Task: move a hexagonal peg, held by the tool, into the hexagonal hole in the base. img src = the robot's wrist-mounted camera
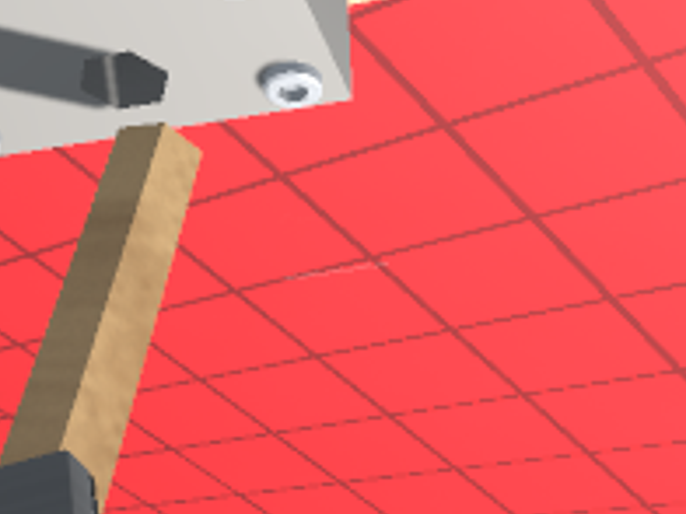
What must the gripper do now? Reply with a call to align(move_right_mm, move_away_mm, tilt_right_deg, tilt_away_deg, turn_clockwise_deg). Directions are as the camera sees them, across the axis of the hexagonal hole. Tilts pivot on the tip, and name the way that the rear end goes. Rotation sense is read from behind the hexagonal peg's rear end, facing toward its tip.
align(-4.9, -0.1, 9, 10, 0)
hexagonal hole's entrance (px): (123, 81)
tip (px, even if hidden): (157, 153)
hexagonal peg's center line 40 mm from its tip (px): (67, 434)
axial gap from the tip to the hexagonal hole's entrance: 10.5 mm
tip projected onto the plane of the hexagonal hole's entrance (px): (162, 86)
